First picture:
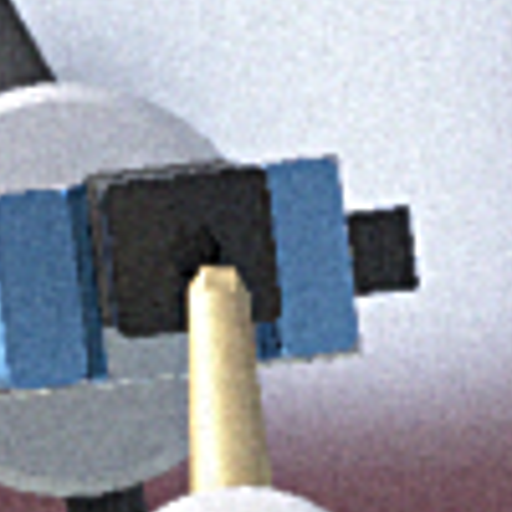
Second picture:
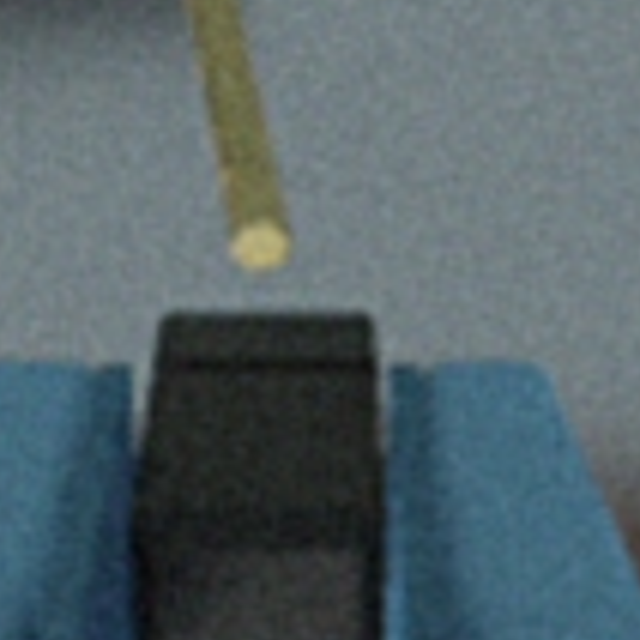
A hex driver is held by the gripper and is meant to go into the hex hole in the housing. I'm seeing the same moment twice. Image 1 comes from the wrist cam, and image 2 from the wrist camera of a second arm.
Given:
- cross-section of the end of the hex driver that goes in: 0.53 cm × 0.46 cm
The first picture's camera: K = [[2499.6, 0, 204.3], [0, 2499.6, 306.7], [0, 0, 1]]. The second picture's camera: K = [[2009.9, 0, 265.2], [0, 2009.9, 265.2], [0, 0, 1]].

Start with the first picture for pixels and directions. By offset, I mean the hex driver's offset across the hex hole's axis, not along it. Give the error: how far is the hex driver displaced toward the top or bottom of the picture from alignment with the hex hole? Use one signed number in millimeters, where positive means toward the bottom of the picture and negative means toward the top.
+2 mm

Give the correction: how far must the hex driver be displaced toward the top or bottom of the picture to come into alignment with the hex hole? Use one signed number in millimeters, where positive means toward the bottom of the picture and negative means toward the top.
-2 mm

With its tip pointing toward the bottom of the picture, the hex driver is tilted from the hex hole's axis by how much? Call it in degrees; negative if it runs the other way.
-8

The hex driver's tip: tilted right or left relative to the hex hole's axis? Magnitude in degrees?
7 degrees right

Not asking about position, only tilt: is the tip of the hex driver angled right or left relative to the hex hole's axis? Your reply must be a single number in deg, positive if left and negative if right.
-7

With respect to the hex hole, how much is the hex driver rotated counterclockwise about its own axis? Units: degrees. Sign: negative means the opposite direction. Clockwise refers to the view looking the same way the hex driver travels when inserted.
-8
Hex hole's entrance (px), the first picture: (194, 252)
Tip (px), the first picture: (218, 292)
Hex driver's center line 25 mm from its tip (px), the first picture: (223, 362)
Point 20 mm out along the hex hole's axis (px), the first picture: (223, 267)
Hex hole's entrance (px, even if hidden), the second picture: (268, 401)
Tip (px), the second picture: (261, 245)
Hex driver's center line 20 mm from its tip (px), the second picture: (237, 128)
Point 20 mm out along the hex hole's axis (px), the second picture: (273, 280)
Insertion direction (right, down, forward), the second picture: [-0.02, 0.44, -0.90]
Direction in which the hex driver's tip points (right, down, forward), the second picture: [0.11, 0.55, -0.83]
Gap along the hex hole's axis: 23 mm
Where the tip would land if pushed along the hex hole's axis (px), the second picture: (254, 378)
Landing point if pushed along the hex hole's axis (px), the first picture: (186, 274)

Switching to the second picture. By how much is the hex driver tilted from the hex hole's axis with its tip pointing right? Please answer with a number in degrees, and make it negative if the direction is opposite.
8

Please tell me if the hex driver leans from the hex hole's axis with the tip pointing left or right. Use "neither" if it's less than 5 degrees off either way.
Right
